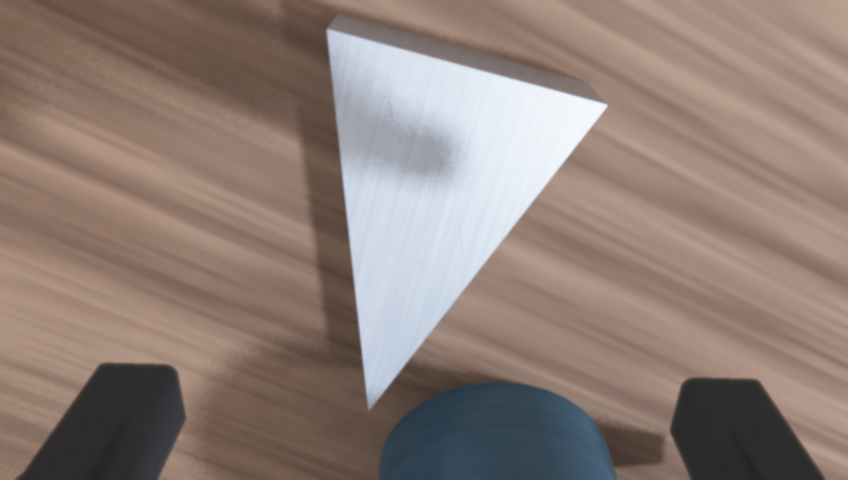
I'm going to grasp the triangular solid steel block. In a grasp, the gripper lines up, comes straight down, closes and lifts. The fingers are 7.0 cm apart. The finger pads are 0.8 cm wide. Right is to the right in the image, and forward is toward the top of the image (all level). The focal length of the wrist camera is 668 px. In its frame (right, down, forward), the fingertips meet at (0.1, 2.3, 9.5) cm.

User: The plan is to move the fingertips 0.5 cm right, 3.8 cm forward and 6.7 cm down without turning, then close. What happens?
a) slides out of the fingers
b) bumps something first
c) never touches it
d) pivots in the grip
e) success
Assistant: a
